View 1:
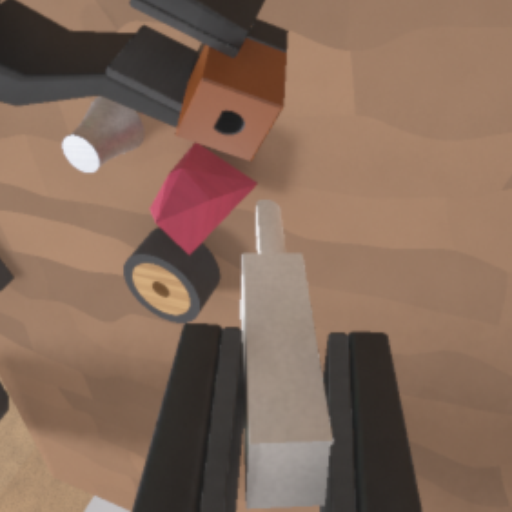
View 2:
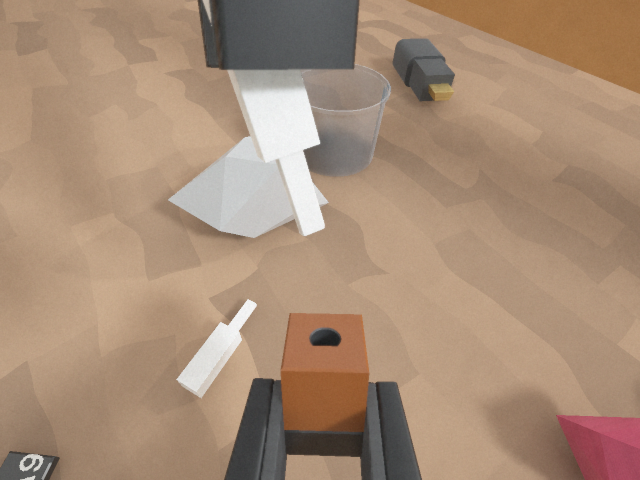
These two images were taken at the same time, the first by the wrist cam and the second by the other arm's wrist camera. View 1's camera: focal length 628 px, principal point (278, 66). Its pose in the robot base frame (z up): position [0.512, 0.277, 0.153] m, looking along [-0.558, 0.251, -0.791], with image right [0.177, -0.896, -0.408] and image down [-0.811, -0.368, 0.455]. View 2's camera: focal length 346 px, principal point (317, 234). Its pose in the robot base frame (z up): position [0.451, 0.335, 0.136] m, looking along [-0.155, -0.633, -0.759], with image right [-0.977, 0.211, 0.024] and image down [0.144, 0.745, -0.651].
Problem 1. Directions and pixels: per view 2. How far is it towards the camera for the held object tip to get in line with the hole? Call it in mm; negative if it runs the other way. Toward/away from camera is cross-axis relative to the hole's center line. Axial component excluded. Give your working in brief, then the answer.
View 2: tip at (312, 229), hole at (325, 338)
View 1: tip at (265, 211), hole at (227, 123)
Let g be the gap along the axis, d the offset away from view 2's camera, and s the offset to the right in view 2
s ≈ -2.4 mm
In view 2 it looks 18.5 mm out along the axis: 0.73 g + 0.68 d + 0.02 s = 18.5
In view 1 it looks 7.6 mm across the axis (right is positive): 0.98 d - 0.22 s = 7.6
Solving: g = 18.7 mm, d = 7.2 mm
Final answer: 7.2
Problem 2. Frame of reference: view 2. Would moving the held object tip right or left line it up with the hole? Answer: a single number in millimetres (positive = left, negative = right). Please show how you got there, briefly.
Tip at (312, 229), hole at (325, 338)
Gap along the axis ≈ 18.7 mm
Pushed straight in, it lands at (312, 312)
Its miss has a component of 12.4 px left
Scale that way ≈ 5.16 px/mm
Offset = 12.4 / 5.16 = 2.4 mm
Final answer: -2.4
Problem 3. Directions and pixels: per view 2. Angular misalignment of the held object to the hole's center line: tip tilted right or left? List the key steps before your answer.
Tip at (312, 229)
20 mm back along its center line: (277, 116)
If it were straight, that would be at (311, 112)
The difference has a component of 34.8 px left
At about 6.49 px/mm, that's 34.8 / 6.49 = 5.4 mm
Its rear end leans asin(5.4 / 20) = 16° that way, so its tip points right
Final answer: Right
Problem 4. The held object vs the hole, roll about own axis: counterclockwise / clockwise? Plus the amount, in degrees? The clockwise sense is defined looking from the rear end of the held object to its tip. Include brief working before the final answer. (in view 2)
Across its tip, its midline runs from (300, 234) to (324, 225)
Matched to the hole, that would run from (299, 232) to (325, 226)
So it's rolled about 20° counterclockwise
Final answer: 20° counterclockwise
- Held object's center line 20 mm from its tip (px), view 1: (273, 312)
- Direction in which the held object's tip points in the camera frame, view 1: [-0.07, -0.40, 0.91]
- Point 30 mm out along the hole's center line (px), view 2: (327, 181)
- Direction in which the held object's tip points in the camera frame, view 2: [0.27, 0.87, 0.42]
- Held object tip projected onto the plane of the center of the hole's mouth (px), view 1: (271, 126)
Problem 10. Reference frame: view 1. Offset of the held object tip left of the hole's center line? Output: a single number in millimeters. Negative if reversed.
-7.6
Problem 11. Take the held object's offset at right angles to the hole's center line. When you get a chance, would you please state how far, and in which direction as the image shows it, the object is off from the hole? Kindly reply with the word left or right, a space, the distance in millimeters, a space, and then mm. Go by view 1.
right 7.6 mm
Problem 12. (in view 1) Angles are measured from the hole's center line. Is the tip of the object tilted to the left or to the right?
The tip is tilted to the left.
